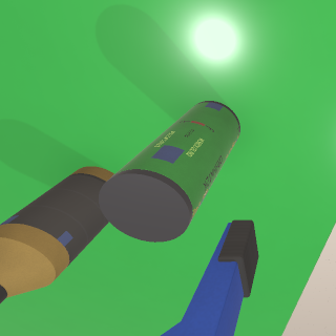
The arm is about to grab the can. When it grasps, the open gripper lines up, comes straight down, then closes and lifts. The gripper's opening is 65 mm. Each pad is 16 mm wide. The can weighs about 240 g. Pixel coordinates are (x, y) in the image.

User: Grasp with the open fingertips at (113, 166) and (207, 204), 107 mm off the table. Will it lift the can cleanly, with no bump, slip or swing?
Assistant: Yes.
